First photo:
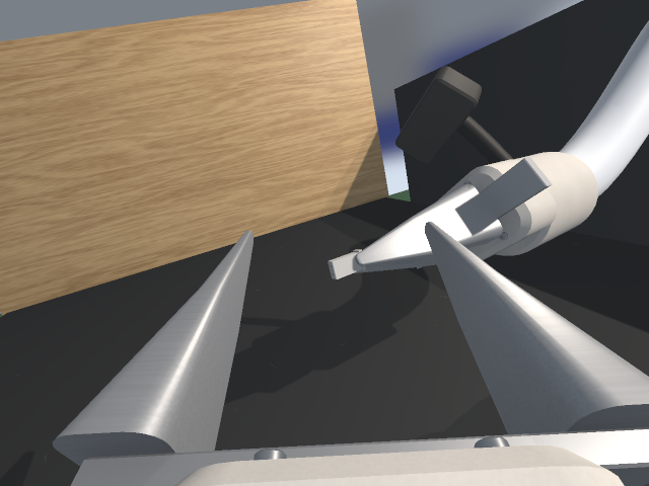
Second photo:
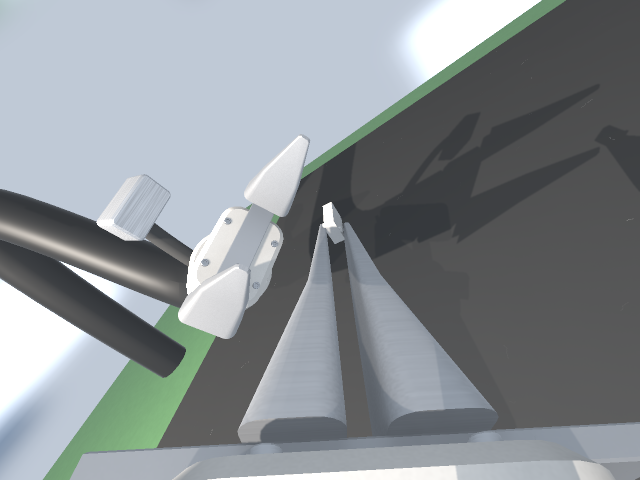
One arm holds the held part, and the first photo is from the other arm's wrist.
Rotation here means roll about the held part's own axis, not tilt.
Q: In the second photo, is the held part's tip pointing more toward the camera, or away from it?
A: away

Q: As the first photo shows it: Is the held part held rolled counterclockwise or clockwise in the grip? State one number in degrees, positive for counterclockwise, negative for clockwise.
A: -27.6

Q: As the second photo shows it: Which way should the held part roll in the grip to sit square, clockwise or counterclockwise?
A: clockwise

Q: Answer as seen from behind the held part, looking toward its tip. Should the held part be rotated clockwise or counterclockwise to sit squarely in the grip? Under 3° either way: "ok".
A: clockwise
